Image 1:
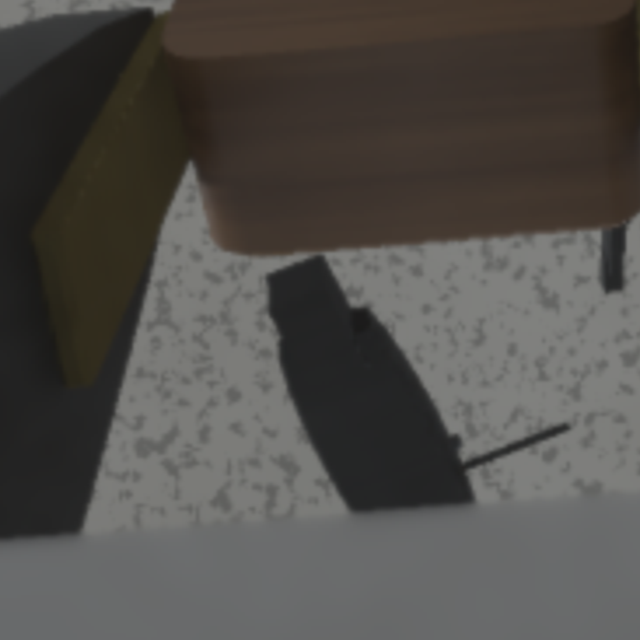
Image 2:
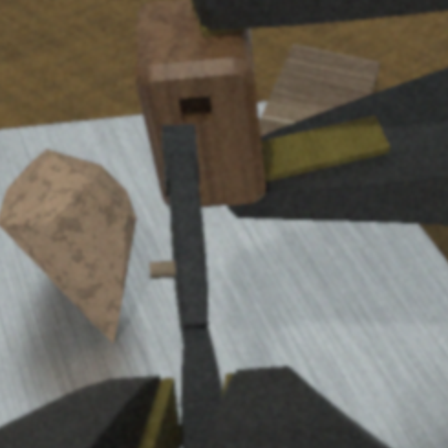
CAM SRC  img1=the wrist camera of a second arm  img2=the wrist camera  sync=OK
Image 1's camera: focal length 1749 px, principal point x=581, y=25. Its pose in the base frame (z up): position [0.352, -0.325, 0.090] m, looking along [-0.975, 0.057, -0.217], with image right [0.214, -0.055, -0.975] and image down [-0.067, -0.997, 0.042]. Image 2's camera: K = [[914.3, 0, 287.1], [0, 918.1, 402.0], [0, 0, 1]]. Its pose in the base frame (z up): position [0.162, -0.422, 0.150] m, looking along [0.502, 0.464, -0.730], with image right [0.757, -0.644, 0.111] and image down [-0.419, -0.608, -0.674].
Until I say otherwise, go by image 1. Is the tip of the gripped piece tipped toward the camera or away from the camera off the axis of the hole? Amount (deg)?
away, 5°

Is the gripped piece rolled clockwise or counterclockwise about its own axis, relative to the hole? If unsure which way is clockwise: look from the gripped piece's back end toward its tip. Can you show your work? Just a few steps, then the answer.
Across its tip, its midline runs from x=265, y=292 to x=323, y=269
Matched to the hole, that would run from x=265, y=288 to x=323, y=272
So it's rolled about 9° clockwise
Answer: clockwise

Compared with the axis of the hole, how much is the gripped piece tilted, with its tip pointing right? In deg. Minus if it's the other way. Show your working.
Tip at x=294, y=280
20 mm back along its center line: x=400, y=475
If it were straight, that would be at x=338, y=480
The difference has a component of 62.3 px right
At about 13.4 px/mm, that's 62.3 / 13.4 = 4.6 mm
Its back end leans asin(4.6 / 20) = 13° that way, so its tip points left
Answer: -13

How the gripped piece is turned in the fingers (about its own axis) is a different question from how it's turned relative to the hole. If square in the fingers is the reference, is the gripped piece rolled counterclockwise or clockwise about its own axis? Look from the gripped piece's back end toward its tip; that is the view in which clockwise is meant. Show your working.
Across its tip, its midline runs from x=265, y=292 to x=323, y=269
Square in the fingers, that would run from x=266, y=288 to x=323, y=272
So it's rolled about 10° clockwise
Answer: clockwise

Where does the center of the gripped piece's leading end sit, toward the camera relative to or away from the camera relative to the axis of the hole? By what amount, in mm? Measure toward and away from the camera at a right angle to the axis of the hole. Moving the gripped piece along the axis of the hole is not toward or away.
away, 2.9 mm

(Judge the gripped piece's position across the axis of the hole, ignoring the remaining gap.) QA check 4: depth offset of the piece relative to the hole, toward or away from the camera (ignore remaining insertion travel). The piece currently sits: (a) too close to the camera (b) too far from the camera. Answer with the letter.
b

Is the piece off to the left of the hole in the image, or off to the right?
It's off to the left.

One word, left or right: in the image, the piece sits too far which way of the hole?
left
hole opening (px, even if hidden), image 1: x=334, y=180
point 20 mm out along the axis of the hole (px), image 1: x=376, y=400
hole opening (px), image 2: x=196, y=110
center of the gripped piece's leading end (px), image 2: x=178, y=134
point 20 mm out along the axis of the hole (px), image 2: x=199, y=211
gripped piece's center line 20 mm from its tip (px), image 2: x=189, y=268
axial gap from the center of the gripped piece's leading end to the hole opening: 9.9 mm
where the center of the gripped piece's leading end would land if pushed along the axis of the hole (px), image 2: x=177, y=85
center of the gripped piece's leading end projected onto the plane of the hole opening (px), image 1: x=269, y=167

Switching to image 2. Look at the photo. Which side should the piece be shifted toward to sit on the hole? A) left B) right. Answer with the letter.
B

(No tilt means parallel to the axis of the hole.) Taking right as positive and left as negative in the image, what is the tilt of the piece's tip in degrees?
-3°

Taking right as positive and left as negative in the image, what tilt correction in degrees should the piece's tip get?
3°
